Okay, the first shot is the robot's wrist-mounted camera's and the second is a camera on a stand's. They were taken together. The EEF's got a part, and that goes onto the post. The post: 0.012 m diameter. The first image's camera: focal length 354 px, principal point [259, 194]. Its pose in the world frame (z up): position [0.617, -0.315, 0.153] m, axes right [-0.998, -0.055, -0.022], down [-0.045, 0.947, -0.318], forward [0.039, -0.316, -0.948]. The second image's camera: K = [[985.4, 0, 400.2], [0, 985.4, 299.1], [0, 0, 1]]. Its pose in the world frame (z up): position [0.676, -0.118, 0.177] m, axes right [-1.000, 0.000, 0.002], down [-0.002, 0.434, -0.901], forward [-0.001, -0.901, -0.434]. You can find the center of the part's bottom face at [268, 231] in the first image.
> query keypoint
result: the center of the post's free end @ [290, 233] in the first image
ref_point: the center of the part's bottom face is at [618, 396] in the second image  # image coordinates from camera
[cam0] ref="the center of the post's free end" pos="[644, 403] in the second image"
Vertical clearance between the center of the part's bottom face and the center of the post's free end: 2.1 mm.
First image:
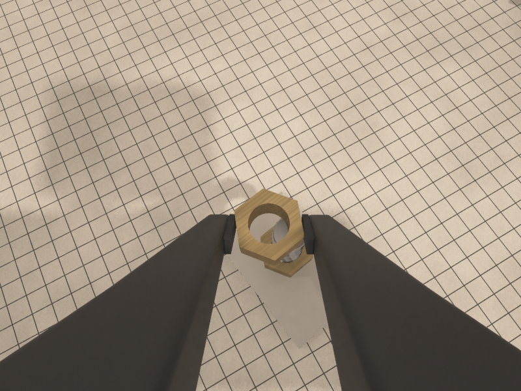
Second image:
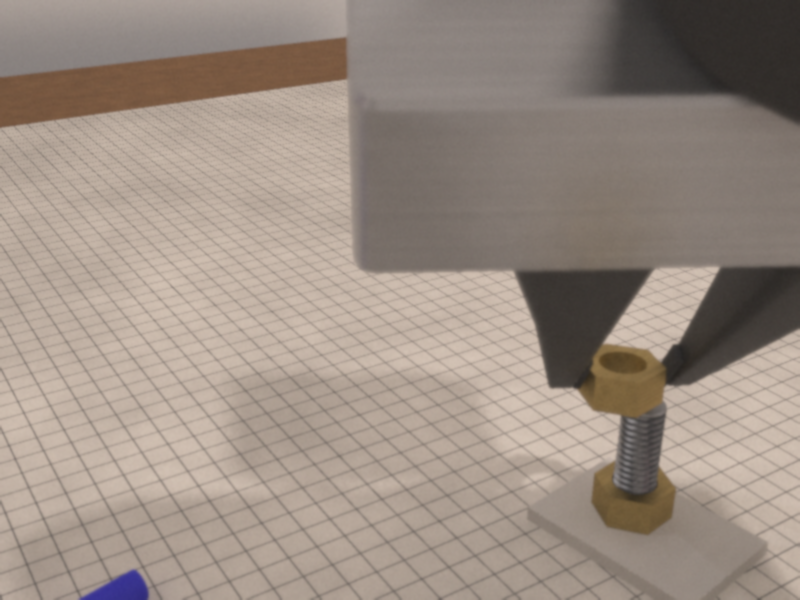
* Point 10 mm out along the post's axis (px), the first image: [292, 226]
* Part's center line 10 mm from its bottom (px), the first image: [268, 223]
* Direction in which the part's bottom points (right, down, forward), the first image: [0.02, 0.34, 0.94]
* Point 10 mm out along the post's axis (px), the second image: [648, 370]
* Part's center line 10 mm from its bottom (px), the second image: [622, 363]
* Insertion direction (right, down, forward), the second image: [0.00, 0.90, 0.43]
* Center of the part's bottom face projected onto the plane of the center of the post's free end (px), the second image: [618, 403]
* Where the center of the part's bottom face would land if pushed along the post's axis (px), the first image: [268, 233]
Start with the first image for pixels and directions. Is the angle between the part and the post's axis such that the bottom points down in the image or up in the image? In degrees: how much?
Down, 1°
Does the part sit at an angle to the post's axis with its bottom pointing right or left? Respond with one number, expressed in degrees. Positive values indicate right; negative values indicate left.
0
